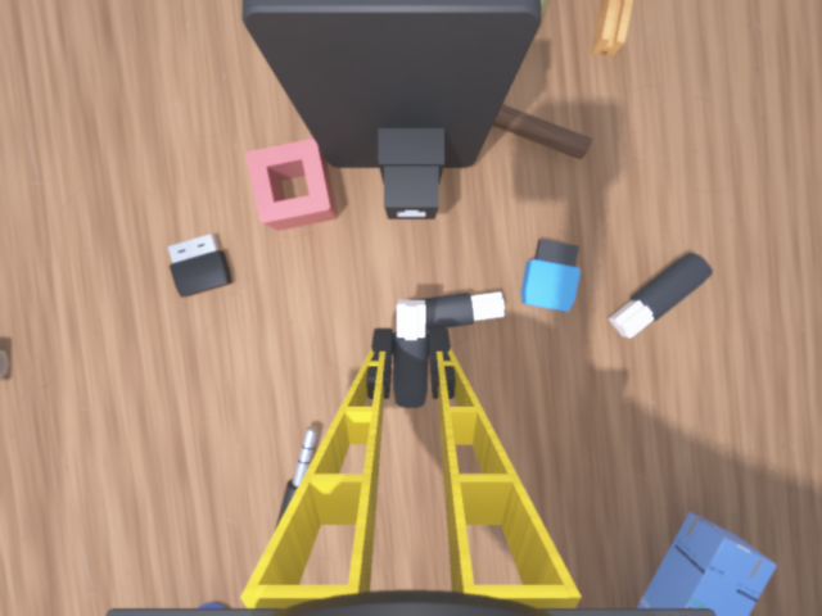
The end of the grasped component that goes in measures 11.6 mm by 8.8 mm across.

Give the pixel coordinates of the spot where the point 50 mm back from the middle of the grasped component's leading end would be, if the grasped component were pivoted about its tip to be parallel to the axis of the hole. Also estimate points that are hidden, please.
(411,418)
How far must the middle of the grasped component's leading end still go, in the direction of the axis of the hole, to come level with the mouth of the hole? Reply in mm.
37.1 mm
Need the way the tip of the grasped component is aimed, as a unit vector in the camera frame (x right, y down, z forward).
[0.01, -0.93, -0.37]
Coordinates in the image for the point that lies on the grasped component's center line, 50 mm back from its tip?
(410,399)
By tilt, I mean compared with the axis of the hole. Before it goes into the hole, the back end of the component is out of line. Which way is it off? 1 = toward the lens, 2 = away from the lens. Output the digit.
2
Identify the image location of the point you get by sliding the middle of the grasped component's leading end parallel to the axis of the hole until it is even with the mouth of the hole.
(411,215)
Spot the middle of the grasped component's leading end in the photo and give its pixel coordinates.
(411,302)
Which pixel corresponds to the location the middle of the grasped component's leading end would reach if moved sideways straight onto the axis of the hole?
(411,302)
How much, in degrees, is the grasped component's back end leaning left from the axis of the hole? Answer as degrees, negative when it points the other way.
1
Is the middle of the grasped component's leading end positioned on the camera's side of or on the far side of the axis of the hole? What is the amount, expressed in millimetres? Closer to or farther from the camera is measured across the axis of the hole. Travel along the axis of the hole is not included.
Can't tell exactly from this view: somewhere between 1.0 mm to the camera's side and 9.0 mm to the far side. A closer look or another angle would help.
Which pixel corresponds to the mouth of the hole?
(411,214)
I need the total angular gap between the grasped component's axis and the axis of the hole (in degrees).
20°
